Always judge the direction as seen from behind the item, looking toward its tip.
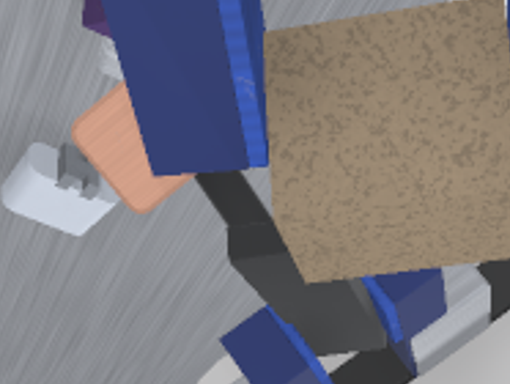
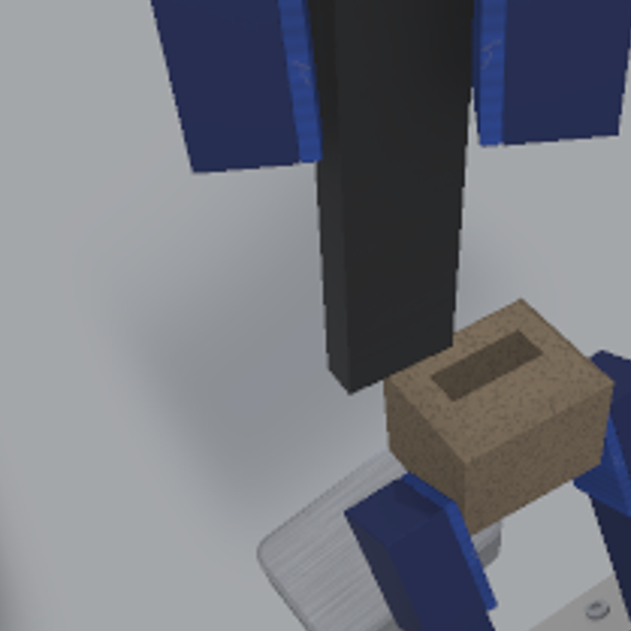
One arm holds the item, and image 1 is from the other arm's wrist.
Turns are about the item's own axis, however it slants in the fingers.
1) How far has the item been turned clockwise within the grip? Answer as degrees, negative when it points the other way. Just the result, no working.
-31
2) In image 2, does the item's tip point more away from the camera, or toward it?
Away
